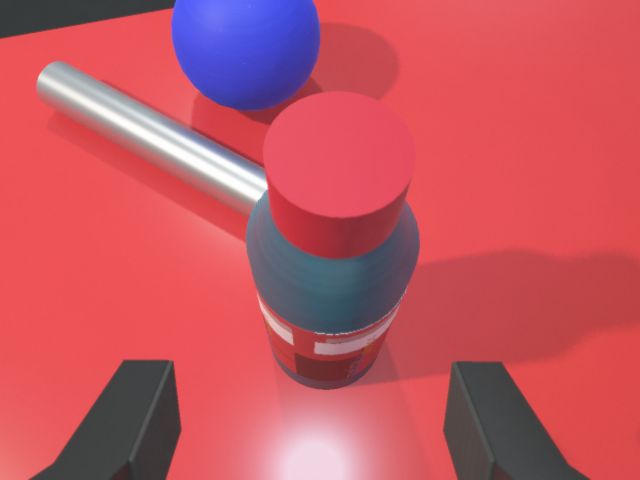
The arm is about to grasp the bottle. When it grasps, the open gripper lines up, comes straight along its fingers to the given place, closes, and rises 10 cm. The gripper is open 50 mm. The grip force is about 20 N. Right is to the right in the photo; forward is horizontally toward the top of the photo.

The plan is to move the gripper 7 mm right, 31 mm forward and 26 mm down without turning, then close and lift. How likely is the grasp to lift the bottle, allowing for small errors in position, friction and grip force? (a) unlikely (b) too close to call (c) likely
b

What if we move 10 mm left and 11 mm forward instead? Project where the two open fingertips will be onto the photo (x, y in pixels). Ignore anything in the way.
(132, 339) and (389, 340)

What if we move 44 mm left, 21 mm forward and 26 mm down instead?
(30, 326) and (235, 327)

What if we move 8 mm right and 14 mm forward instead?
(228, 322) and (480, 324)
